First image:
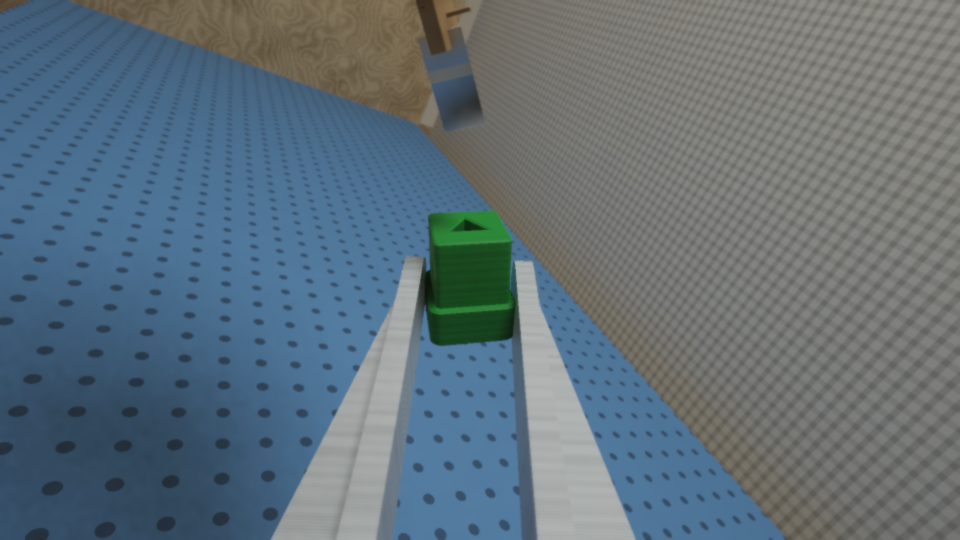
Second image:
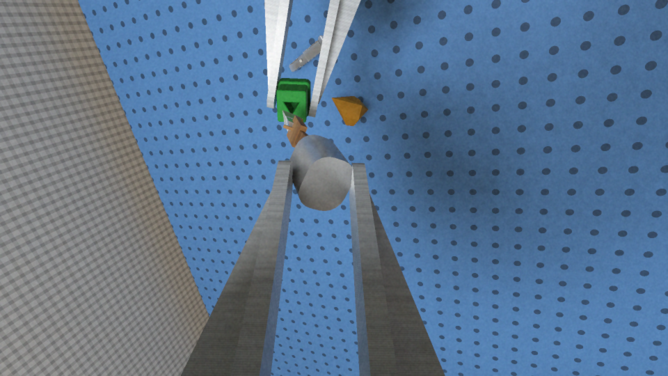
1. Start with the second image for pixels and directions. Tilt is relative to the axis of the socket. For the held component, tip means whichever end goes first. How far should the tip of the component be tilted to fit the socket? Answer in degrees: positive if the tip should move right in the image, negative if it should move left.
+15°
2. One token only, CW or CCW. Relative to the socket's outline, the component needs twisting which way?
CCW
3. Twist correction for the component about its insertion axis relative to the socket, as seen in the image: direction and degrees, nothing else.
counterclockwise 24°
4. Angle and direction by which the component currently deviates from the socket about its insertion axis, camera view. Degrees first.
24° clockwise
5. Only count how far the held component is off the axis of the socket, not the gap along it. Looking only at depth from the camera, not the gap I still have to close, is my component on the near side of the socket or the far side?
It's on the near side.
